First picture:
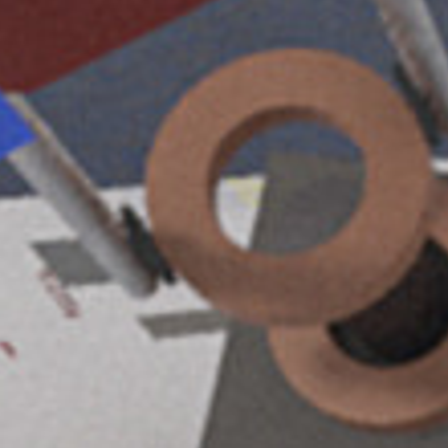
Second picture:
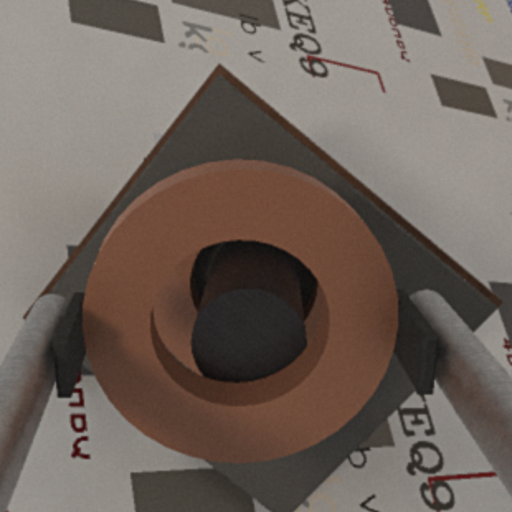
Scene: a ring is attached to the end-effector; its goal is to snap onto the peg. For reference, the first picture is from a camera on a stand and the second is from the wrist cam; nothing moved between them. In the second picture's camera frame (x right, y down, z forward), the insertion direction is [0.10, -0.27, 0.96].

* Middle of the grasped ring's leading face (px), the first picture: (296, 196)
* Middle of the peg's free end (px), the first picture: (329, 230)
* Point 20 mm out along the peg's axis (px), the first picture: (295, 193)
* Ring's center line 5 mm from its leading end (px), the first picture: (291, 187)
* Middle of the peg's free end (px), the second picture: (248, 344)
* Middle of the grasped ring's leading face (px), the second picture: (236, 306)
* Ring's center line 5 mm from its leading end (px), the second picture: (238, 317)
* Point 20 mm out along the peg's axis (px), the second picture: (245, 386)
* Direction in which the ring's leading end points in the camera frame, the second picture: [0.01, -0.34, 0.94]
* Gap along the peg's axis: 3.0 mm
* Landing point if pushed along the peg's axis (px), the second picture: (237, 302)
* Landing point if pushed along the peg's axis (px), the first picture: (301, 201)
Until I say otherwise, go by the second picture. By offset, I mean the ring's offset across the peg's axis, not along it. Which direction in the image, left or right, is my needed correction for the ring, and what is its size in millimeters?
Right, 2.8 mm
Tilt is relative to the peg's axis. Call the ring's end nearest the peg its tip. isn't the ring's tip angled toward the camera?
yes
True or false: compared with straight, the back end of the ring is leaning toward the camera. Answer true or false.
false
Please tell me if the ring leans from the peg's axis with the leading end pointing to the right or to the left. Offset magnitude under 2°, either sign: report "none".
Left
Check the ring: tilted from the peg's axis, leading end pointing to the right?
No
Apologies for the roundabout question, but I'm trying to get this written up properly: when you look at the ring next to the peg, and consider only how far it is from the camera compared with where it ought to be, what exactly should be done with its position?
Move it farther from the camera
